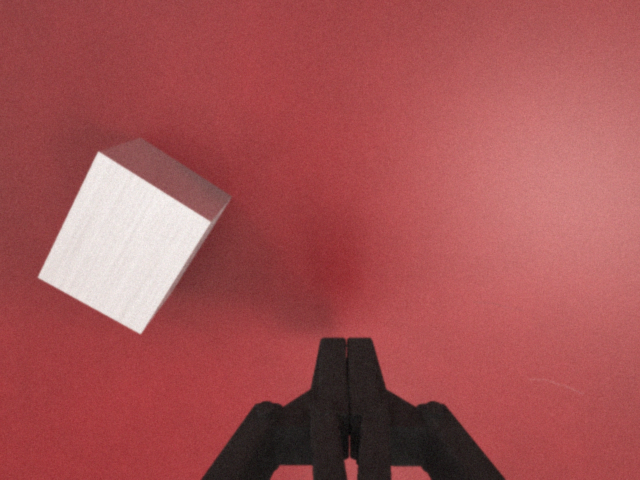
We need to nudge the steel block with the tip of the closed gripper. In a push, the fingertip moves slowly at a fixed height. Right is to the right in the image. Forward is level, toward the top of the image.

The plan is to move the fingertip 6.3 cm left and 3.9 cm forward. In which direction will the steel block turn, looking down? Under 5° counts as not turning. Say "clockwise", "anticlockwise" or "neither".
neither

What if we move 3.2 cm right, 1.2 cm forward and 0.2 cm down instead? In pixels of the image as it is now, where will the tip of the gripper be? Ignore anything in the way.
[444, 324]

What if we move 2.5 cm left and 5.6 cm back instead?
[278, 474]
